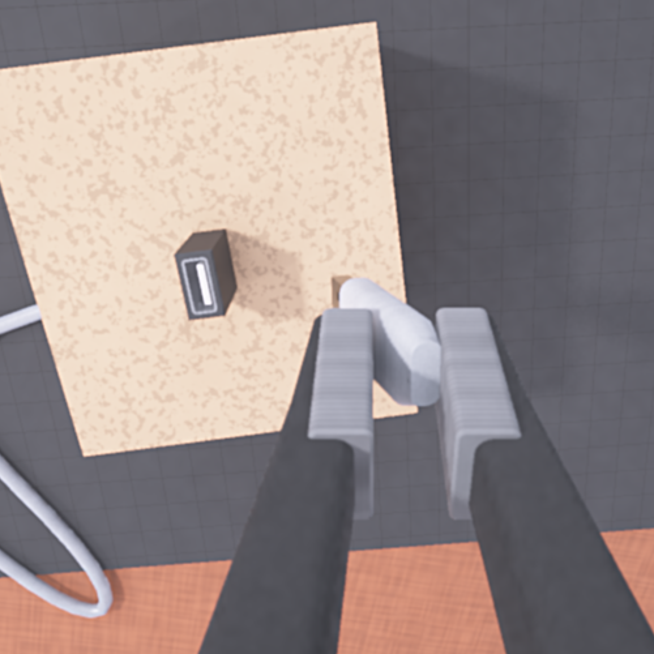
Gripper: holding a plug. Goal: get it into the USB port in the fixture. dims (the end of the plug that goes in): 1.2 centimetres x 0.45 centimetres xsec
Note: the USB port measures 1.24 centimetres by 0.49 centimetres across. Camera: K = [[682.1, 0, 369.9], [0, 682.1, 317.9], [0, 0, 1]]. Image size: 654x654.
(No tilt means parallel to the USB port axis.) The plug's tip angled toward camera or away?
away
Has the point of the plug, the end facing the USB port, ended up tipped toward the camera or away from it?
Away from it
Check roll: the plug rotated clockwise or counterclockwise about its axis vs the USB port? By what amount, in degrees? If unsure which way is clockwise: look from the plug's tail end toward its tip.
Clockwise, 6°
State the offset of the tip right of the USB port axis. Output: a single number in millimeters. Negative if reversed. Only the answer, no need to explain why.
32.1
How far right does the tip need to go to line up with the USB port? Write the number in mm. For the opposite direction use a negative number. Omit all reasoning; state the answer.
-32.1
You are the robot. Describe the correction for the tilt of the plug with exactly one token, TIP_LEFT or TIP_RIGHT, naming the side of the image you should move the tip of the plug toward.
TIP_RIGHT
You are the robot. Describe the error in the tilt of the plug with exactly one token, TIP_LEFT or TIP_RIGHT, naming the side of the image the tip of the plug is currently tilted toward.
TIP_LEFT
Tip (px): (340, 300)
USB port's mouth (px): (199, 286)
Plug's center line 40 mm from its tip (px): (409, 359)
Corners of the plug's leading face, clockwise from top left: (330, 276), (349, 274), (350, 323), (332, 325)
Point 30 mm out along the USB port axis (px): (170, 333)
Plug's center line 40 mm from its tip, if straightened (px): (343, 370)
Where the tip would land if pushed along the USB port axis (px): (340, 298)
